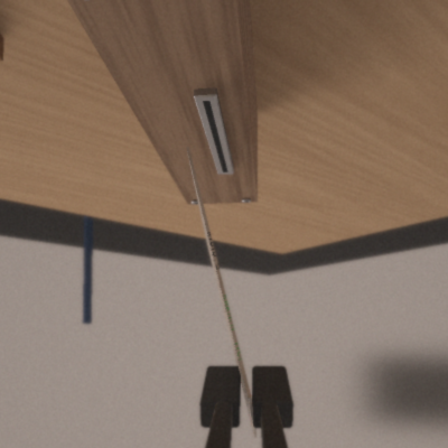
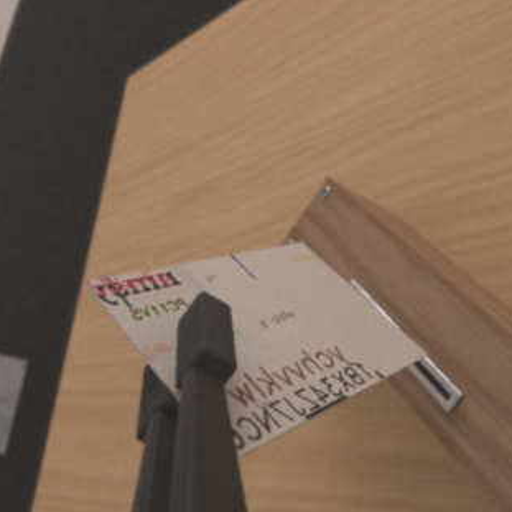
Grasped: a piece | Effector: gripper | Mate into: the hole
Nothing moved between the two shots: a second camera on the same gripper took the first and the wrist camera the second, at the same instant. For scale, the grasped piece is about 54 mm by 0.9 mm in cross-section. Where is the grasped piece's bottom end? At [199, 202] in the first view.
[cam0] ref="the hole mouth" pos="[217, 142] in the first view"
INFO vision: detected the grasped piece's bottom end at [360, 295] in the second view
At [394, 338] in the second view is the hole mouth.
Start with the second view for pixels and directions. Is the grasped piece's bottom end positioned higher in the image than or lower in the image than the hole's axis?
higher
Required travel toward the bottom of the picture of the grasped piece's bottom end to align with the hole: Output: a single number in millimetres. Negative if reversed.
8.9
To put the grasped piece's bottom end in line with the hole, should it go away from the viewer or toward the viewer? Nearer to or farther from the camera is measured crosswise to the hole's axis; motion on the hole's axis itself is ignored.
toward
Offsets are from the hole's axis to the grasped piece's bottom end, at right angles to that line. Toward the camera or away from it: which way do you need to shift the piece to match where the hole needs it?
Toward
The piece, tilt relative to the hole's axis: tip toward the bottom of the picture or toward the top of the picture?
up
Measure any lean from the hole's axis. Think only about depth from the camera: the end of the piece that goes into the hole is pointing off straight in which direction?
Away from the camera
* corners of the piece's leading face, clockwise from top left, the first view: [186, 150], [189, 149], [208, 241], [206, 241]
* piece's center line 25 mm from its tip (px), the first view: [212, 255]
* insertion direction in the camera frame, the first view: [0.00, -1.00, 0.04]
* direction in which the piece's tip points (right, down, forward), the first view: [-0.21, -0.88, 0.42]
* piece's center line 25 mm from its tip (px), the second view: [314, 310]
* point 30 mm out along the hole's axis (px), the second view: [334, 316]
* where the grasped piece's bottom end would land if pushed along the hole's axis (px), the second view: [398, 311]
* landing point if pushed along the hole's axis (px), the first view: [199, 149]
